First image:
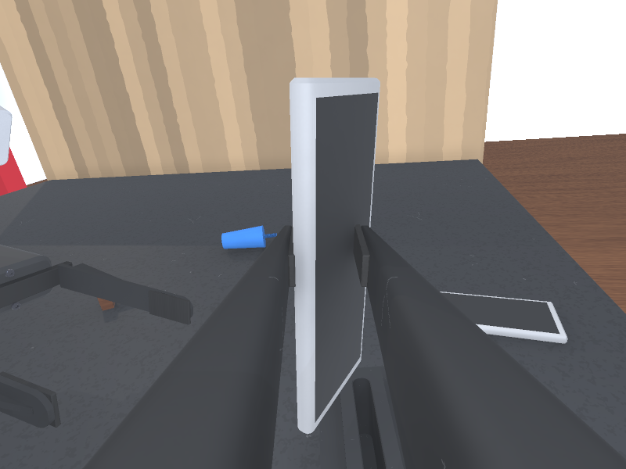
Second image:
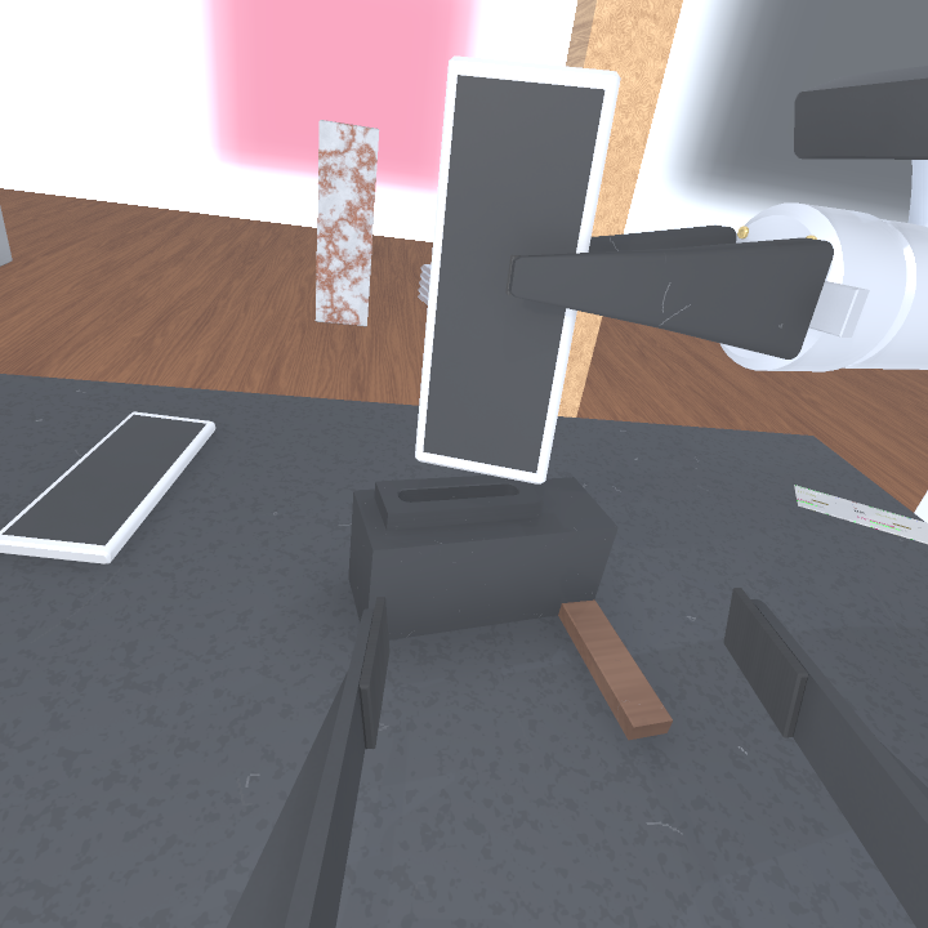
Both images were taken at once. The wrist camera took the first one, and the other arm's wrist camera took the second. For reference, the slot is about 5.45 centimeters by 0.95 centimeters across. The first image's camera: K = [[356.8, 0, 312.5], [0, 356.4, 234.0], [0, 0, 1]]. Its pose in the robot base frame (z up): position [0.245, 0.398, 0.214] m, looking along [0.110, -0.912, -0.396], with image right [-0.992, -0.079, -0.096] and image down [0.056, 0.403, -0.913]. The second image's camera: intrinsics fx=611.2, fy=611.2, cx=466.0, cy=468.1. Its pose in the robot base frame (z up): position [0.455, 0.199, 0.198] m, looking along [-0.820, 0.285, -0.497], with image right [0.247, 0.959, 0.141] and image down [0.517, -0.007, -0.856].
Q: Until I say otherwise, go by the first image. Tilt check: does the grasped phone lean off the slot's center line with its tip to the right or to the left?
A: left
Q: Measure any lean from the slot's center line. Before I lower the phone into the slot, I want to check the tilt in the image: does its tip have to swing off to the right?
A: Yes
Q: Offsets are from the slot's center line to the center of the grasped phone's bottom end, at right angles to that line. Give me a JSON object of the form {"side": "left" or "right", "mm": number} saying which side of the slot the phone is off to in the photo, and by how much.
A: {"side": "left", "mm": 15.6}
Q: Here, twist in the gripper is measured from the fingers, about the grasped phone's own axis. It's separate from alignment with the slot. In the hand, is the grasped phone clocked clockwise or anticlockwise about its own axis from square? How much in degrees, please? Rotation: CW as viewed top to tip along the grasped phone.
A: 31 deg clockwise
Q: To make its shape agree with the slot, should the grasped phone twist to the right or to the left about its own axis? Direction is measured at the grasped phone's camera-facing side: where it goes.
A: right
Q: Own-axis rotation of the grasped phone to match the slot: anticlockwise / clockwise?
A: anticlockwise
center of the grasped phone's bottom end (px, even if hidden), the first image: (332, 391)
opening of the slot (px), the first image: (367, 419)
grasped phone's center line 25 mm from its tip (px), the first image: (333, 349)
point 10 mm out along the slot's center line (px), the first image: (366, 405)
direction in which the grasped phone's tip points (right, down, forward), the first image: [0.00, 0.92, 0.40]
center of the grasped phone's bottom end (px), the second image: (479, 470)
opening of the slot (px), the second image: (460, 491)
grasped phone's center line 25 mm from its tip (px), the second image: (487, 410)
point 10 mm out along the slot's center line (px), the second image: (463, 472)
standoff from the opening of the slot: 20.4 mm
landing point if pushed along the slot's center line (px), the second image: (471, 512)
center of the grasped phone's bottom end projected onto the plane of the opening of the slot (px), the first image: (335, 421)
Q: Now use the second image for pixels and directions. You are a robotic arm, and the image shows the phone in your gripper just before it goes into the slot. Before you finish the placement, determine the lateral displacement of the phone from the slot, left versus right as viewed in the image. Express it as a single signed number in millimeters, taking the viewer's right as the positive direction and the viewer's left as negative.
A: +6.2 mm
